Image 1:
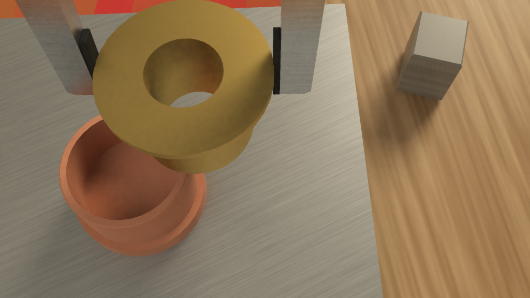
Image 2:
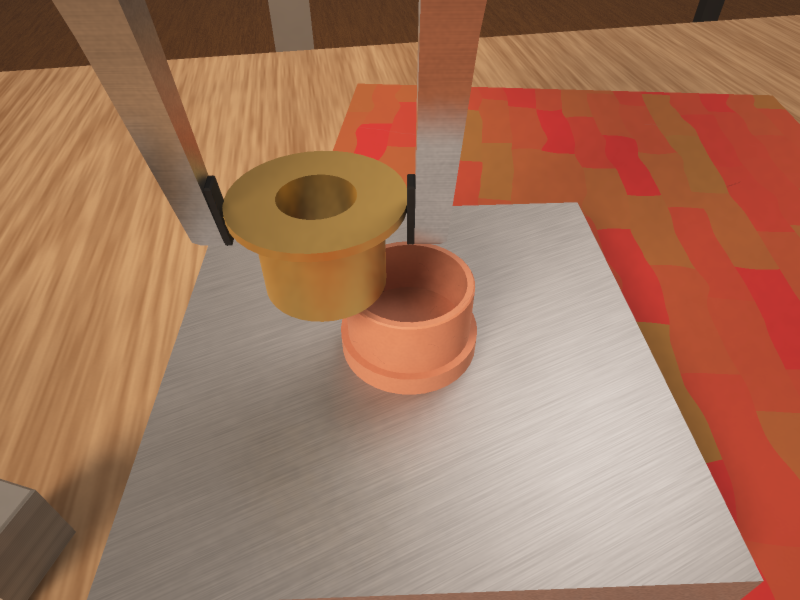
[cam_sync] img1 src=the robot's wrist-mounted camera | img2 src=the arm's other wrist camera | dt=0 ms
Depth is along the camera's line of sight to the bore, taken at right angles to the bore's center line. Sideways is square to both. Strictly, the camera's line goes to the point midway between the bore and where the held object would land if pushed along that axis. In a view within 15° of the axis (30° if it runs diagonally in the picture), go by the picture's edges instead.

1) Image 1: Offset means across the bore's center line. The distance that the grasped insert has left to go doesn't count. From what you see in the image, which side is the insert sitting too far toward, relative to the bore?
The right
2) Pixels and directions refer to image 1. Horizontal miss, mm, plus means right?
21.3 mm
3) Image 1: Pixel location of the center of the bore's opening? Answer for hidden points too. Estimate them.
(123, 164)
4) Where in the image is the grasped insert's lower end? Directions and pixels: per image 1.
(197, 121)
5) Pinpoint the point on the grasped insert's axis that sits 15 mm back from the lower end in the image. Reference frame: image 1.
(188, 90)
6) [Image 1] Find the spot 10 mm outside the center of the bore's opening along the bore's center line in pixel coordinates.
(113, 148)
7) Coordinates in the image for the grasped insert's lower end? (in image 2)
(326, 278)
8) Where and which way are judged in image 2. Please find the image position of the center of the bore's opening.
(409, 280)
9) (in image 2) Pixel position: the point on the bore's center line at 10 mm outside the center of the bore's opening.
(409, 249)
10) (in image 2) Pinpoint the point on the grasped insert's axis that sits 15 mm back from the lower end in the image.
(320, 226)
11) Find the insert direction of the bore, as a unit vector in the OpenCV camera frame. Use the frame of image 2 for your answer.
[0.01, 0.72, 0.69]
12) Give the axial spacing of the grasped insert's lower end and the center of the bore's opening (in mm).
8.0
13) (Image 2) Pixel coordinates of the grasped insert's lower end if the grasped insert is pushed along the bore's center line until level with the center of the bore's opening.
(329, 303)
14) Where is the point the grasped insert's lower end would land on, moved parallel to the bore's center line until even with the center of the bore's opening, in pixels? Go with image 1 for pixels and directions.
(201, 134)
